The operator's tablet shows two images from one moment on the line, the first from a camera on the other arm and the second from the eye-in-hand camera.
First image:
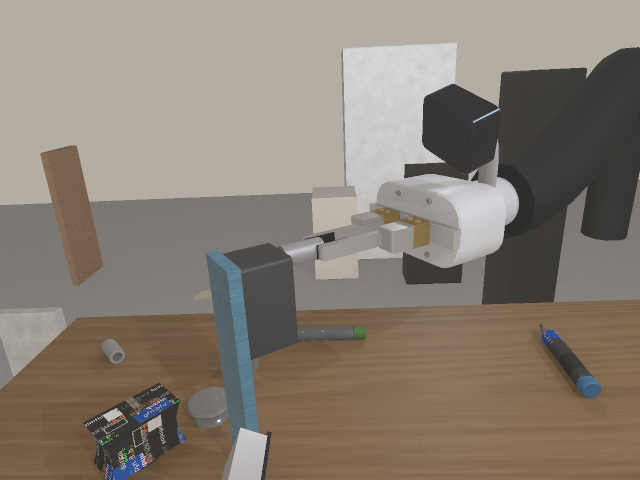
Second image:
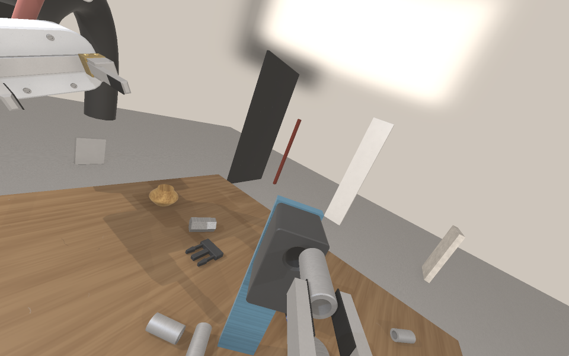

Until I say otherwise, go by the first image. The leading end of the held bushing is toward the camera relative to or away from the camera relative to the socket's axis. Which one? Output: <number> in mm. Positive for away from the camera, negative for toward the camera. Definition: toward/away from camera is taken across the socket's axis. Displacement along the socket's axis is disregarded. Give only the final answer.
2.7
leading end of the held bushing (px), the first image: [281, 257]
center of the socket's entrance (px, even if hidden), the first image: [280, 271]
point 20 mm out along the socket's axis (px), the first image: [306, 263]
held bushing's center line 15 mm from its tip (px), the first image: [301, 252]
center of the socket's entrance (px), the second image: [297, 259]
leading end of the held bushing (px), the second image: [311, 258]
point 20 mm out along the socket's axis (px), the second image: [299, 286]
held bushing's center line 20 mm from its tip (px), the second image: [317, 288]
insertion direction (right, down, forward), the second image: [0.00, -0.33, 0.95]
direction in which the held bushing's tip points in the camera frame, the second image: [0.00, -0.33, 0.95]
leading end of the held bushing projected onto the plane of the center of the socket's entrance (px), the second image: [310, 253]
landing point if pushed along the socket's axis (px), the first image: [275, 258]
